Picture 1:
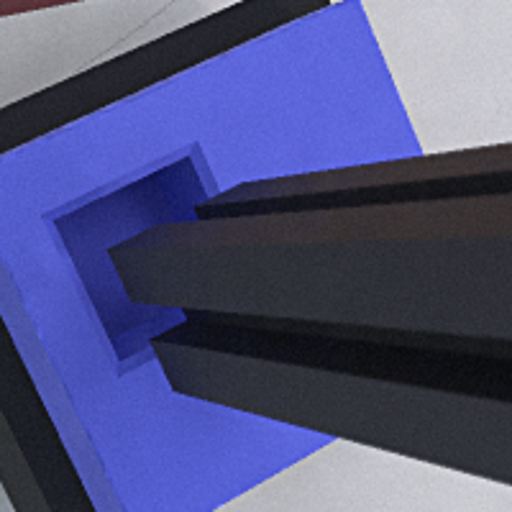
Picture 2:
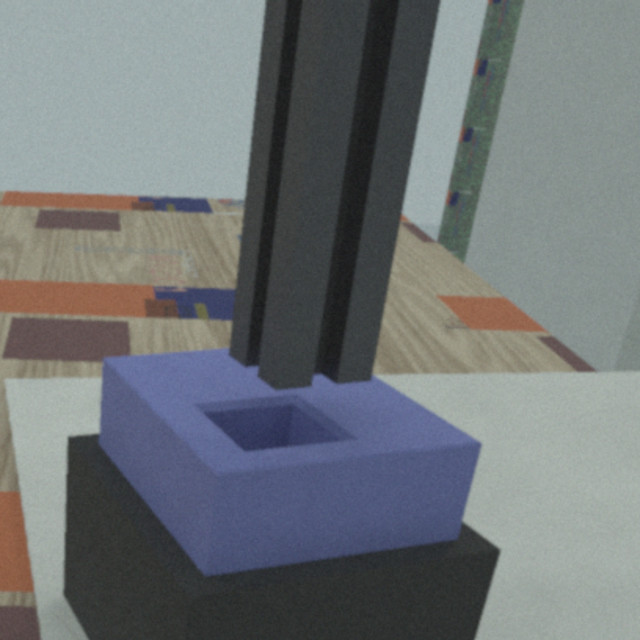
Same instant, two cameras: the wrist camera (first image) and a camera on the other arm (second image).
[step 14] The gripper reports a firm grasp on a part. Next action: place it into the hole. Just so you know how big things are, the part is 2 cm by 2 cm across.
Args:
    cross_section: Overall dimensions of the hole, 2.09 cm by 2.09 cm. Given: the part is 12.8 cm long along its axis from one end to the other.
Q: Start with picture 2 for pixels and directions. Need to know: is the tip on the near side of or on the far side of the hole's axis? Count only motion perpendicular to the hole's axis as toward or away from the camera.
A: far side

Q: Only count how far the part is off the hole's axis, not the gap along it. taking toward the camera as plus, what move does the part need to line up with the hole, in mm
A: +3.8 mm

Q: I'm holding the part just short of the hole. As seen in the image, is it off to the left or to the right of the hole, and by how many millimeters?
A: To the right, 3.2 mm

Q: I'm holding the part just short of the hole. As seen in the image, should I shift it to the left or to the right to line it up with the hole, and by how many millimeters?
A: To the left, 3.2 mm

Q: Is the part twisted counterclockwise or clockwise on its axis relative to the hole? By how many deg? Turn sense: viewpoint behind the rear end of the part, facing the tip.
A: 0.0 deg

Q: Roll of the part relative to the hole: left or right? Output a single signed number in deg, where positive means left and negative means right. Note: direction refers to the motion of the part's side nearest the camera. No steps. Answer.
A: 0.0

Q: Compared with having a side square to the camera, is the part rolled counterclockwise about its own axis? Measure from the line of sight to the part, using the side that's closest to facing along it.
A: yes

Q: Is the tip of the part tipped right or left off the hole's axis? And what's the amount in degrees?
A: 0.5 deg right

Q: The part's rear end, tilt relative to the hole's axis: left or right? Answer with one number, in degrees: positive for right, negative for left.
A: -0.5
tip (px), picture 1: (207, 286)
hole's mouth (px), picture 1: (158, 257)
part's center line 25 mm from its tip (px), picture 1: (283, 289)
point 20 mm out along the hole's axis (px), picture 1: (208, 258)
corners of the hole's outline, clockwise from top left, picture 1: (55, 220), (192, 154), (254, 293), (122, 362)
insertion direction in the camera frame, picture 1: [-0.36, -0.03, 0.93]
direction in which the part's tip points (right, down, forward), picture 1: [-0.36, -0.02, 0.93]
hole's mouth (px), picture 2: (272, 421)
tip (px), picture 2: (297, 367)
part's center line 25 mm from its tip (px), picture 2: (316, 234)
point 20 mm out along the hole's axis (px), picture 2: (287, 320)
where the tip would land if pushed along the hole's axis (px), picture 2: (290, 415)
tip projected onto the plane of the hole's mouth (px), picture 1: (182, 284)
